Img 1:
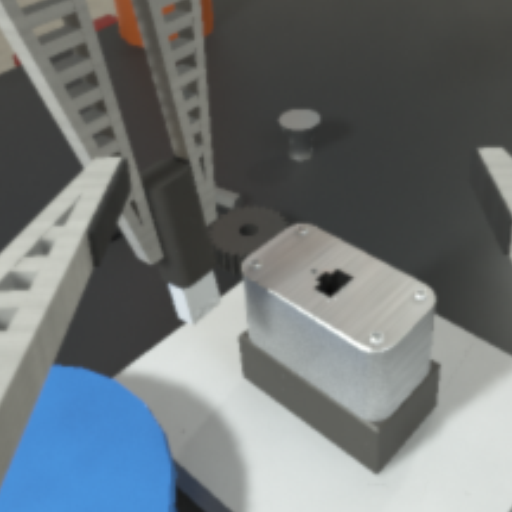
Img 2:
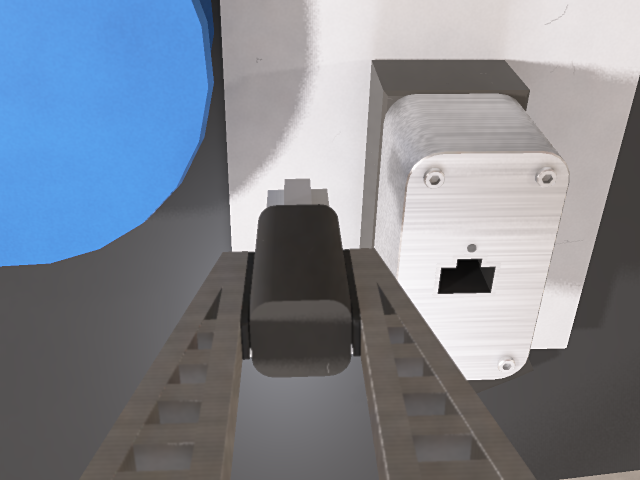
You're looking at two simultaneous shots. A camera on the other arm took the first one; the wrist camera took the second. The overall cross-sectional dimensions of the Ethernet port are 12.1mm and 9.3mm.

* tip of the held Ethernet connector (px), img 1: x=200, y=310
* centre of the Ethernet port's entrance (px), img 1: x=334, y=283
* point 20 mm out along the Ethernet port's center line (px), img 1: x=333, y=234
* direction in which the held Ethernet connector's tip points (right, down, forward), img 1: [0.14, 0.87, 0.47]
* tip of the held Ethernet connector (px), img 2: x=297, y=204
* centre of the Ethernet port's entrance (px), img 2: x=466, y=280
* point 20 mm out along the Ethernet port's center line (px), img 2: x=490, y=339
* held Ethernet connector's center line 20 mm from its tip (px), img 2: x=298, y=248
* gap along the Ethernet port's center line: 3.0 mm
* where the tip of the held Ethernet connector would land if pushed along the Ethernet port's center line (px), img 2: x=297, y=197
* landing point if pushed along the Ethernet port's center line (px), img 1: x=201, y=317
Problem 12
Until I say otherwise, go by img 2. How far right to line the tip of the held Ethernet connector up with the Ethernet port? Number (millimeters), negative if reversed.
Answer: 29.7
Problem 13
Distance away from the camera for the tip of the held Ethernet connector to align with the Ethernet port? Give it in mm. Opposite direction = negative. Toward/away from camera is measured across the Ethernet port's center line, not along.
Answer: 31.4
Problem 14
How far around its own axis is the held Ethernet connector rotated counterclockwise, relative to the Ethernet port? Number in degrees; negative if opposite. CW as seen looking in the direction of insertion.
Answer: 2
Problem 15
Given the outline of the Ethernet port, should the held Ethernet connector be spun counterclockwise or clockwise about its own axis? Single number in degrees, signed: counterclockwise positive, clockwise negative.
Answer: -2
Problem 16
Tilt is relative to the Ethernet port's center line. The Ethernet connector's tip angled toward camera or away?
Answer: away
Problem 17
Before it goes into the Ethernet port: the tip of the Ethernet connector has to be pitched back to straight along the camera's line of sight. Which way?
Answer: Toward the lens
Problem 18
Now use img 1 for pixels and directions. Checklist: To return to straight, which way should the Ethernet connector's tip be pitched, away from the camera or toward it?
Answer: The tip should be pitched 4° away from the camera.
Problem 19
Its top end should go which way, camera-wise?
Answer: Toward the camera.
